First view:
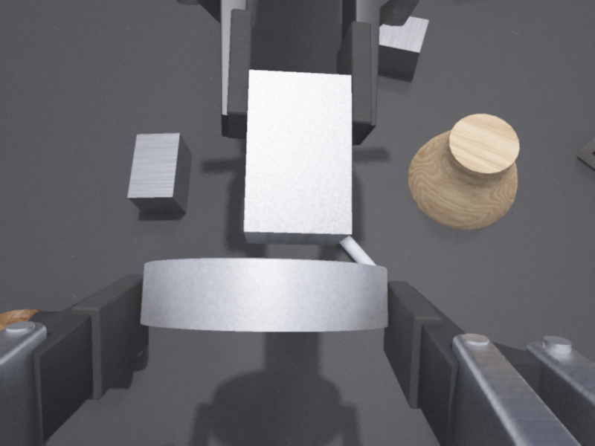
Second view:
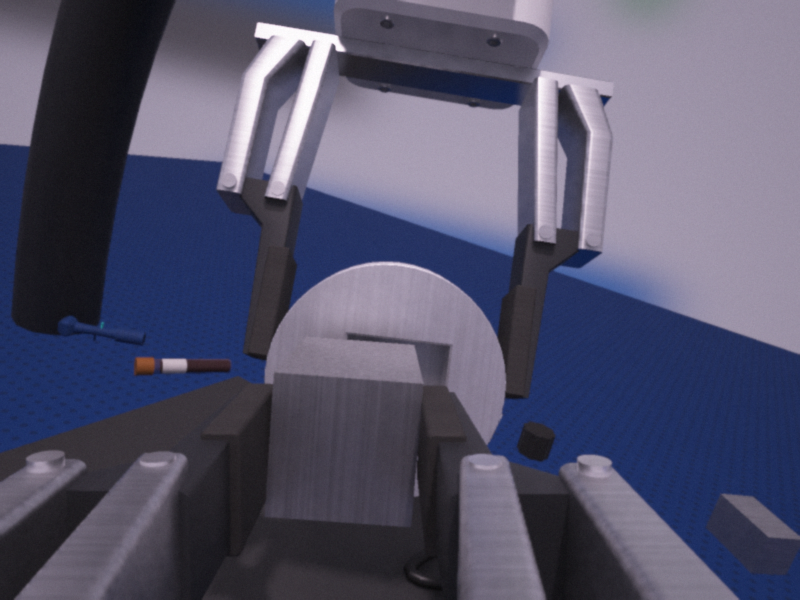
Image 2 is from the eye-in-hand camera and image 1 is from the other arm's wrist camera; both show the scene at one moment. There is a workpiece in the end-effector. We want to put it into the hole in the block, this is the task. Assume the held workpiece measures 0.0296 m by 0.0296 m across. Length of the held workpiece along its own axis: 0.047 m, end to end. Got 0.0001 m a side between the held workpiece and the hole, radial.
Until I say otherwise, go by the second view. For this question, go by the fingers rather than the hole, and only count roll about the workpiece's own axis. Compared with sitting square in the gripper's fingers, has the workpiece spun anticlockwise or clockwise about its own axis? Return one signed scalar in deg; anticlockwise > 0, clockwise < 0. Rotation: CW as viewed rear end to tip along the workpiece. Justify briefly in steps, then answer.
Across its tip, its midline runs from (302, 389) to (409, 397)
Square in the fingers, that would run from (302, 393) to (409, 394)
So it's rolled about 4° clockwise
Answer: -4
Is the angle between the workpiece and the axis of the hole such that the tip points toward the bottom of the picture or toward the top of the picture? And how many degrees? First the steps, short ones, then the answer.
Tip at (356, 393)
30 mm back along its center line: (348, 425)
If it were straight, that would be at (348, 426)
The difference has a component of 0.6 px toward the top of the picture
At about 4.3 px/mm, that's 0.6 / 4.3 = 0.1 mm
Its rear end leans asin(0.1 / 30) = 0° that way
Answer: 0 deg
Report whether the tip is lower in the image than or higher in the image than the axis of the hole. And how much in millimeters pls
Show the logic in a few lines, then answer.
Tip at (356, 393), hole at (393, 391)
Gap along the axis ≈ 9.1 mm
Pushed straight in, it lands at (357, 386)
Its miss has a component of 5.1 px toward the top of the picture
Scale that way ≈ 3.38 px/mm
Offset = 5.1 / 3.38 = 1.5 mm
Answer: higher, 1.5 mm
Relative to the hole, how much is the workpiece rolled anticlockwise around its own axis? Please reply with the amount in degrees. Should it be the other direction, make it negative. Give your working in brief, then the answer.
Across its tip, its midline runs from (302, 389) to (409, 397)
Matched to the hole, that would run from (302, 387) to (409, 399)
So it's rolled about 2° anticlockwise
Answer: +2
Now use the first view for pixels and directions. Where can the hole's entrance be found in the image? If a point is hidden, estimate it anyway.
(259, 268)
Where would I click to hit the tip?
(294, 239)
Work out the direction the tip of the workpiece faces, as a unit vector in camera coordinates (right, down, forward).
[-0.02, 0.99, -0.16]
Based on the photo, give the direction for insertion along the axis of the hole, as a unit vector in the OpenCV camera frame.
[-0.02, 0.99, -0.16]
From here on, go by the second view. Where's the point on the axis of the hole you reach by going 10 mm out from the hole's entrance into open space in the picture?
(393, 399)
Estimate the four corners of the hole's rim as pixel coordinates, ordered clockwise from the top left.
(347, 334), (450, 346), (437, 446), (336, 435)
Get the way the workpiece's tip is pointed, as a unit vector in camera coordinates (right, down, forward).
[-0.02, -0.09, 1.00]
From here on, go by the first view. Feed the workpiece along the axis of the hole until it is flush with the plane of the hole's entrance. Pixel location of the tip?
(293, 269)
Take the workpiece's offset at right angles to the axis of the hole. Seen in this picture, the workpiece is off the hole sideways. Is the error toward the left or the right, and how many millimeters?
Toward the right, 10.3 mm
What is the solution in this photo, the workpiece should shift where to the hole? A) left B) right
A
